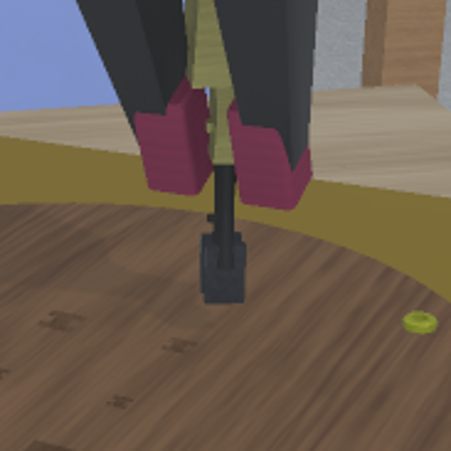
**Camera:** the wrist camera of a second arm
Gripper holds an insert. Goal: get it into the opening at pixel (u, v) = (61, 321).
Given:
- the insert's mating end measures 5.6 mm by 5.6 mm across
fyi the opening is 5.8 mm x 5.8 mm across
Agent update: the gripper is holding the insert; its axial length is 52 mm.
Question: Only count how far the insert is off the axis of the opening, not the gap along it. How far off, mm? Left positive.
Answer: -22.9 mm
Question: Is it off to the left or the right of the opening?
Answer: right
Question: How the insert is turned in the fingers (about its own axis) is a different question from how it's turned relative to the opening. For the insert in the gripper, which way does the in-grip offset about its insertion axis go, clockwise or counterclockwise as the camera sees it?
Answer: counterclockwise
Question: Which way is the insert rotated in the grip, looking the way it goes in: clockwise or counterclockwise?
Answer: counterclockwise
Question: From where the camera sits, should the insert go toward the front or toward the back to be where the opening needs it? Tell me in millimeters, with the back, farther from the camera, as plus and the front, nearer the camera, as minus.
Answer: +4.2 mm
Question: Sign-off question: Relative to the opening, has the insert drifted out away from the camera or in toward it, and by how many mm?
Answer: In toward the camera, 4.2 mm
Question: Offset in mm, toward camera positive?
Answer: 4.2 mm
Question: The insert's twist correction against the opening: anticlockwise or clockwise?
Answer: The twist correction is clockwise.
